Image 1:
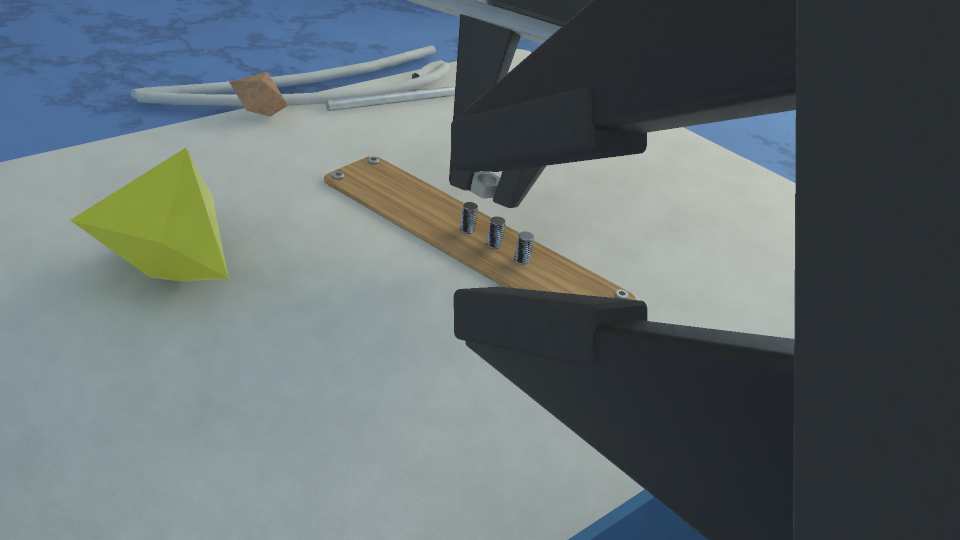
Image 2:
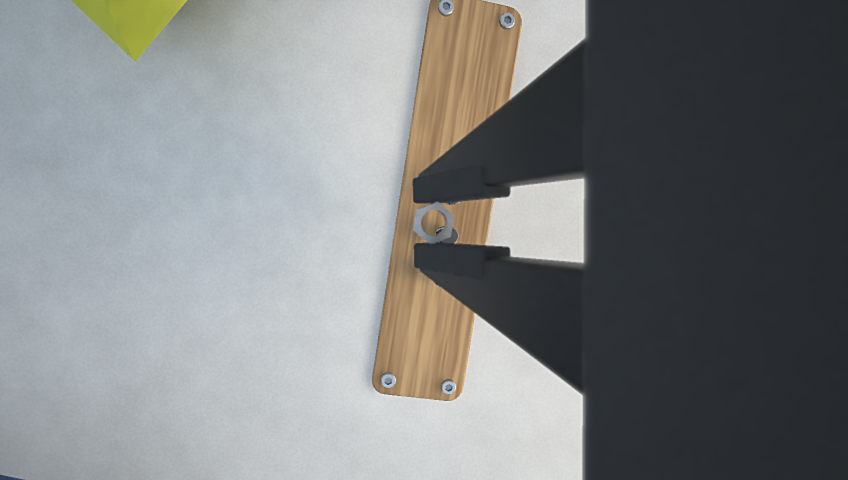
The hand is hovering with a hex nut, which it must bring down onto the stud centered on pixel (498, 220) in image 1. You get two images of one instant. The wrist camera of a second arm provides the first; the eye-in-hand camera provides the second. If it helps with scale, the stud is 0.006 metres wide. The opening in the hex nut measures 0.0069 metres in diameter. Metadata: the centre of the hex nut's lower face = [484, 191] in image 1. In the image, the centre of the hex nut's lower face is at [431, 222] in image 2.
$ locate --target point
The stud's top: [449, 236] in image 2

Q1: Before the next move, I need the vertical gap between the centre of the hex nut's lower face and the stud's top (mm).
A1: 14.1

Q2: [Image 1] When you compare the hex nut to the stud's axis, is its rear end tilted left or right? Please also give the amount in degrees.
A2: 2° right

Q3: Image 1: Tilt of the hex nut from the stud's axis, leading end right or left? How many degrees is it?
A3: 2° left

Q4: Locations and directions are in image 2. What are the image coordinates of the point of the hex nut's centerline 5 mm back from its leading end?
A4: [434, 223]

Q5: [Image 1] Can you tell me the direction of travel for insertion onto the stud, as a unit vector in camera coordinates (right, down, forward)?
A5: [-0.13, 0.80, 0.59]

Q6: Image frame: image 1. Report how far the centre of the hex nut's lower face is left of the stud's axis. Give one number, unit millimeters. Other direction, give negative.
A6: 6.6

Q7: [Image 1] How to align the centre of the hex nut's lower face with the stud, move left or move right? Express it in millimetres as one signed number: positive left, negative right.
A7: -6.6

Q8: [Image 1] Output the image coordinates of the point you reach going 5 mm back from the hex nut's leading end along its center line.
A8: [487, 179]

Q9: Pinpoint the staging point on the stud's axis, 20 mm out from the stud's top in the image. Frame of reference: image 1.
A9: [506, 173]

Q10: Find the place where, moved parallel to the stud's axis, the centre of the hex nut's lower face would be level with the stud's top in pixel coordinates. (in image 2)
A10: [426, 222]

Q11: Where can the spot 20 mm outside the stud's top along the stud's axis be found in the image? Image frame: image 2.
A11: [461, 238]

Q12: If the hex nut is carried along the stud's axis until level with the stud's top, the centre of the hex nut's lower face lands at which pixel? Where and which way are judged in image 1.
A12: [479, 224]

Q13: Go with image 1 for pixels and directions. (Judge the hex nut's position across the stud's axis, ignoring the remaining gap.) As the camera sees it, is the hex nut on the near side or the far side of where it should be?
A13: the near side

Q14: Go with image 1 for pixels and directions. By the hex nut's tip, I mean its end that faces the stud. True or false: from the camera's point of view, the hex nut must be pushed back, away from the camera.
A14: True

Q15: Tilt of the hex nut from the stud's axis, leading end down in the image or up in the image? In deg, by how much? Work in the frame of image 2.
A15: 2° up

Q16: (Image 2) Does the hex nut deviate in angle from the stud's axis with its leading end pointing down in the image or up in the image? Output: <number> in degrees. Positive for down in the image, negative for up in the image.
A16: -2
